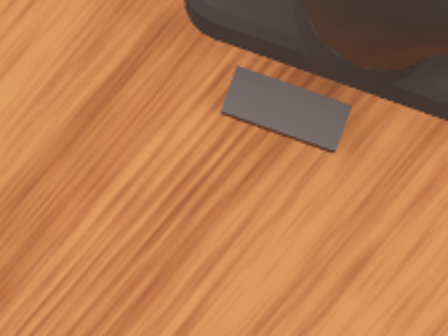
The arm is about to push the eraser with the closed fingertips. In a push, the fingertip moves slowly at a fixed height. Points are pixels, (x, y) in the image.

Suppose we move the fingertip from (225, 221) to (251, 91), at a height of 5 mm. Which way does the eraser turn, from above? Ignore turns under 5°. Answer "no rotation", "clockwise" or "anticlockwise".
clockwise
